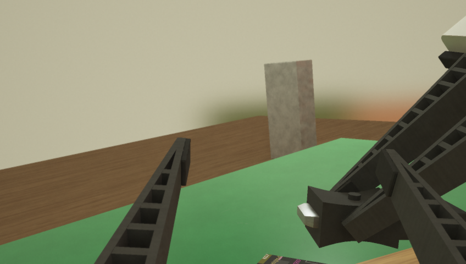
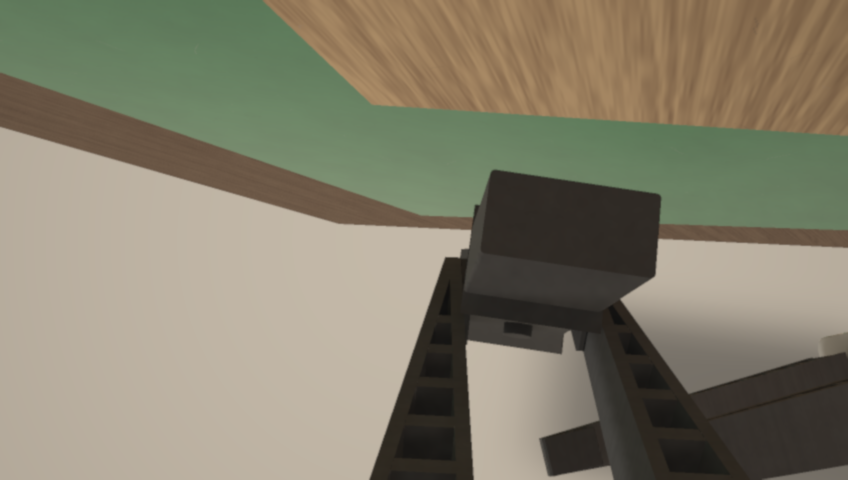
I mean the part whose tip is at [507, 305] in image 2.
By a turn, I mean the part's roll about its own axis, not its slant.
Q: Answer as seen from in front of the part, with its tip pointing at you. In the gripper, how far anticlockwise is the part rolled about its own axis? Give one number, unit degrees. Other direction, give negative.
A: 5

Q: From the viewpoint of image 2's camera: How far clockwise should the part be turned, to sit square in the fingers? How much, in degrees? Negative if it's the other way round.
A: -5
